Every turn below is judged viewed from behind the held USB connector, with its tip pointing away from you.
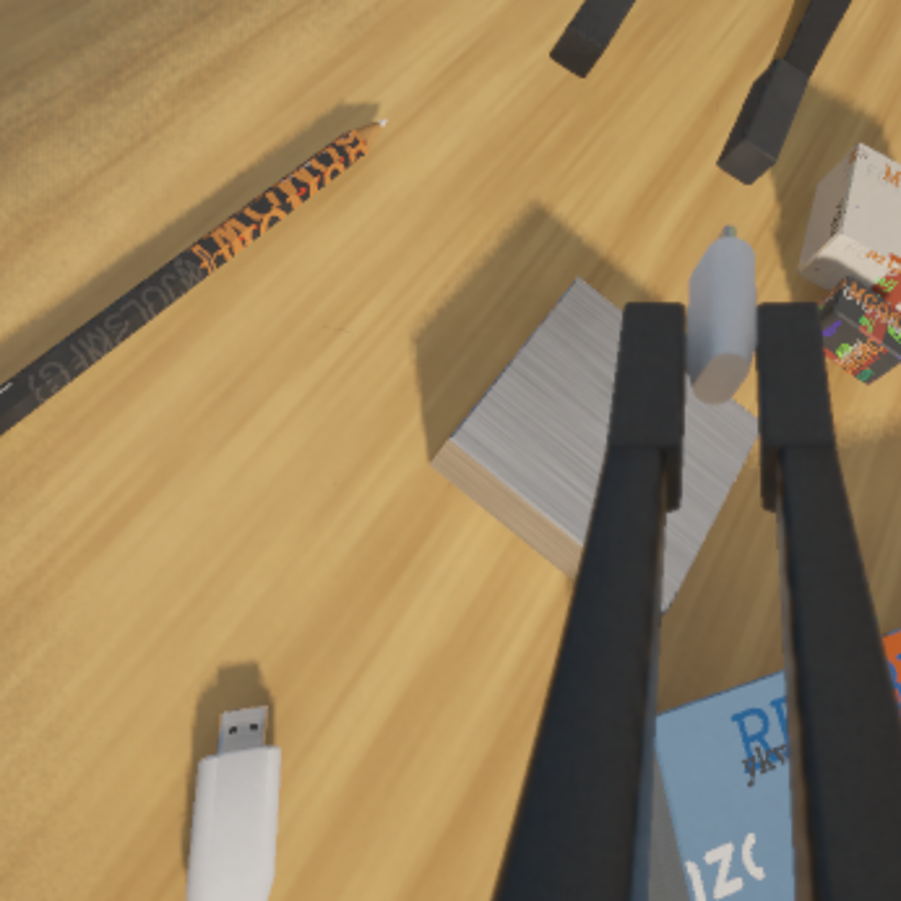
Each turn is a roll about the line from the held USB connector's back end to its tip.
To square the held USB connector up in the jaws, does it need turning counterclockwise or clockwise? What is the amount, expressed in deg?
counterclockwise, 28 deg

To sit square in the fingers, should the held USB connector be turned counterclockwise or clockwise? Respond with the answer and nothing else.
counterclockwise
